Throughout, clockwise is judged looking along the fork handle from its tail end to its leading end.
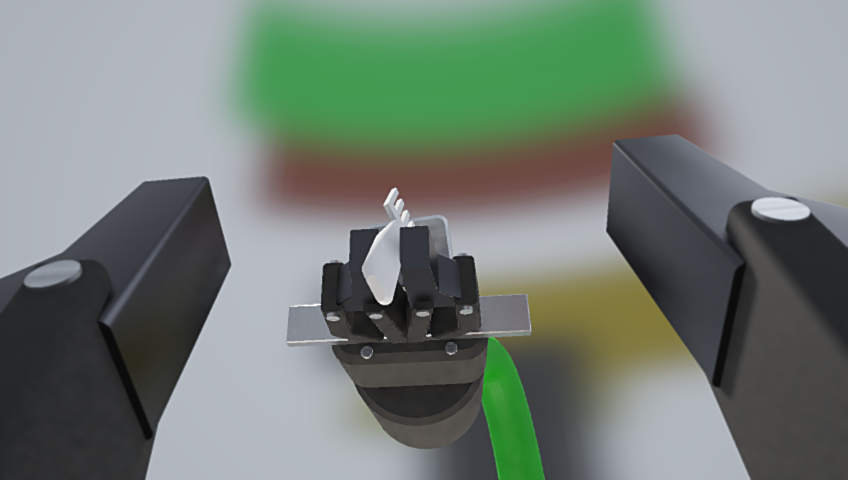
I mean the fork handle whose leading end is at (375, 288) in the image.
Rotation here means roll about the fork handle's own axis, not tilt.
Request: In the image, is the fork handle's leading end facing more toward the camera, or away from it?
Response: toward
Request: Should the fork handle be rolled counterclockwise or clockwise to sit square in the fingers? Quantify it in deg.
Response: 22.5 degrees counterclockwise
